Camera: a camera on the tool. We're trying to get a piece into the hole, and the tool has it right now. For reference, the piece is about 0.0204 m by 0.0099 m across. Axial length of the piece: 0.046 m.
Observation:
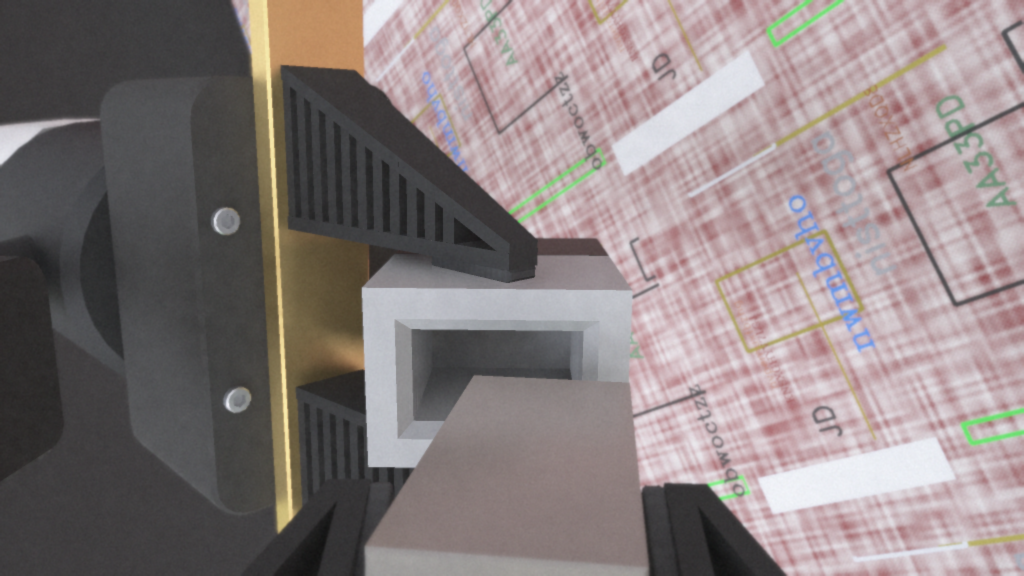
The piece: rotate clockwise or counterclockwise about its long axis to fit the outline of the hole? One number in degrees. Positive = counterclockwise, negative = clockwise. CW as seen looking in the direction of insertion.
0
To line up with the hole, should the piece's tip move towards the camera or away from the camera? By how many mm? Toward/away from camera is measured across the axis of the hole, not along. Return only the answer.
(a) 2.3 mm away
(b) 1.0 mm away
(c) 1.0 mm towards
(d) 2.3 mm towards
d
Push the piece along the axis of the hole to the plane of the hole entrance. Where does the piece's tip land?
[548, 396]
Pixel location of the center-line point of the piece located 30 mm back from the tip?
[525, 520]
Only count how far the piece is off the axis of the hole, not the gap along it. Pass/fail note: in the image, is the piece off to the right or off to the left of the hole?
Off to the right
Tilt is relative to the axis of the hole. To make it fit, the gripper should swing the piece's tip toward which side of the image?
Left
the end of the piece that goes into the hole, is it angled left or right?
right
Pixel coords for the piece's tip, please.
[550, 414]
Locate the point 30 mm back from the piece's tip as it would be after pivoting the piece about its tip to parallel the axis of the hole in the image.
[562, 536]
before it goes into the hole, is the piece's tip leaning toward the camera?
no
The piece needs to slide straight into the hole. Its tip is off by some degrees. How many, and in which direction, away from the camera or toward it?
3 degrees, away from the camera.
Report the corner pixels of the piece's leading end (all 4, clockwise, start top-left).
[474, 374], [629, 381], [627, 454], [474, 445]
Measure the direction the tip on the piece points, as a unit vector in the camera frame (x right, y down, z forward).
[0.13, -0.16, 0.98]
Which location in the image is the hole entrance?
[496, 381]
